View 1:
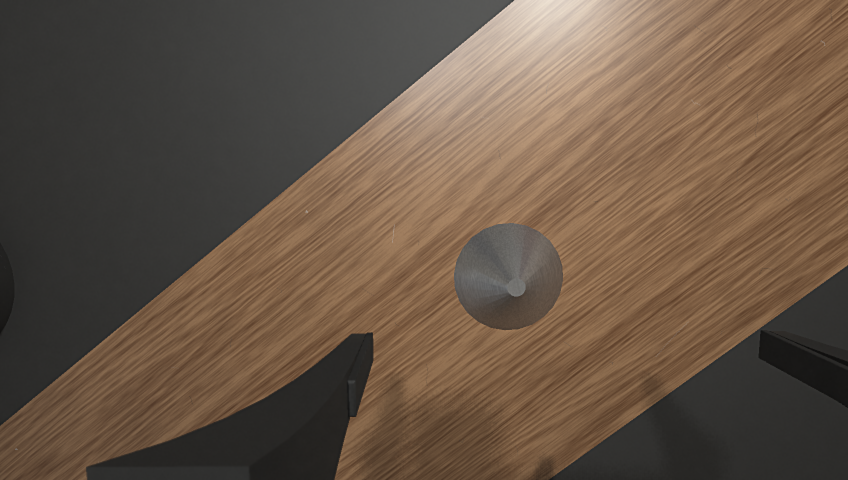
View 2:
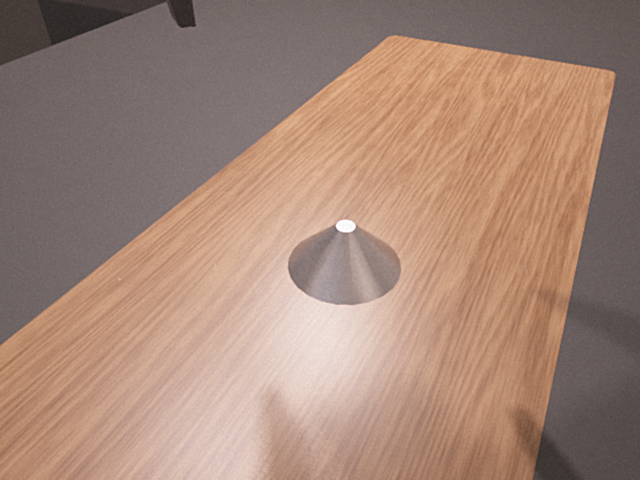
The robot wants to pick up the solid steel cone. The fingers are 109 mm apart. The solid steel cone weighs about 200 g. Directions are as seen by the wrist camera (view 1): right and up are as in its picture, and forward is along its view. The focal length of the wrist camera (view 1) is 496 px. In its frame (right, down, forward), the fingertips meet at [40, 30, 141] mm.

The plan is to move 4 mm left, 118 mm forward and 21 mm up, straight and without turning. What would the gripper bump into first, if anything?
Nothing
